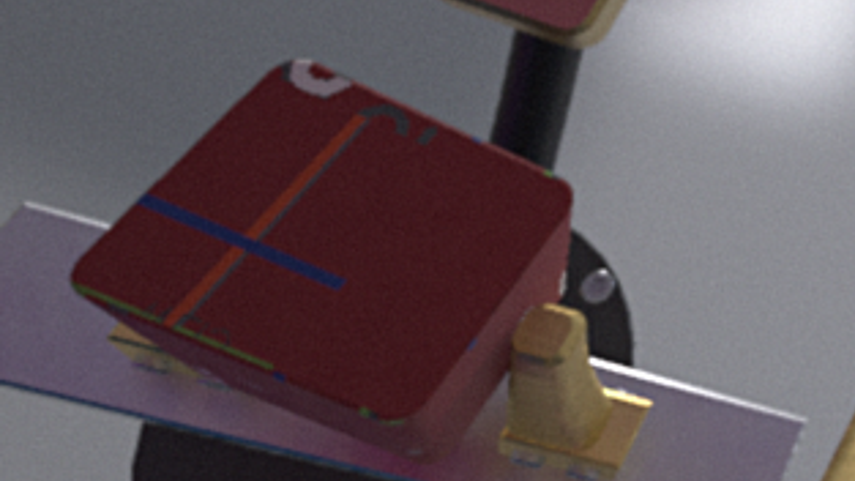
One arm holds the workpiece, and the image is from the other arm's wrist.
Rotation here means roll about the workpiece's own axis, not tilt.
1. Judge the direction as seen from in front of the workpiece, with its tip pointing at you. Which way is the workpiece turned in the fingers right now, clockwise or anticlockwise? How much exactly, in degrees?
clockwise, 7°
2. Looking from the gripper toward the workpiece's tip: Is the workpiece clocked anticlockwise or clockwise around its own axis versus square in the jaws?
anticlockwise
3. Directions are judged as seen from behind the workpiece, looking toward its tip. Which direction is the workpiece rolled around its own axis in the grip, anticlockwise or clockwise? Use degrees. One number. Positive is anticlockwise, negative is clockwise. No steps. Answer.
7
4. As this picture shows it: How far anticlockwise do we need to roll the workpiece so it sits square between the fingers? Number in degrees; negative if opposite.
7
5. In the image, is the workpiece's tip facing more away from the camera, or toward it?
toward
